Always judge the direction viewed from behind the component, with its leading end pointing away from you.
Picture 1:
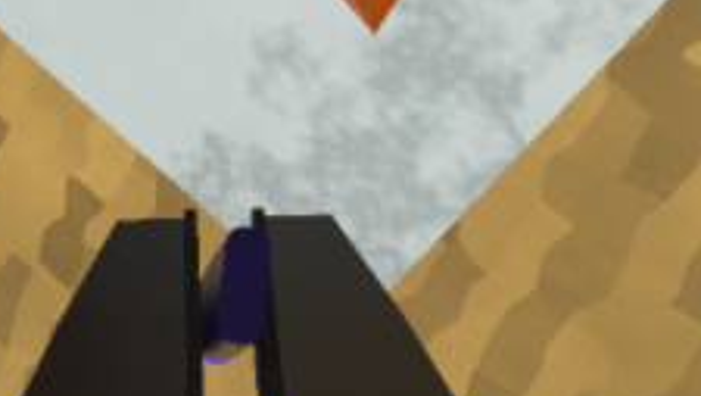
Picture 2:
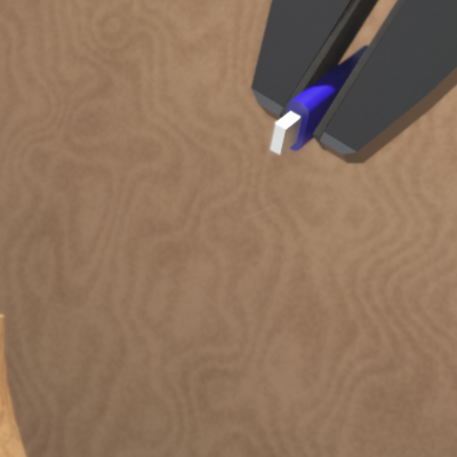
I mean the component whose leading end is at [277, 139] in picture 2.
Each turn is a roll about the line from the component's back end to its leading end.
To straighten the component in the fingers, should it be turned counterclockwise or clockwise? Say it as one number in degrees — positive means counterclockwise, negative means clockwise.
+8
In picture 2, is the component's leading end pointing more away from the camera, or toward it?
toward
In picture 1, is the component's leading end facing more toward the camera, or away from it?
away
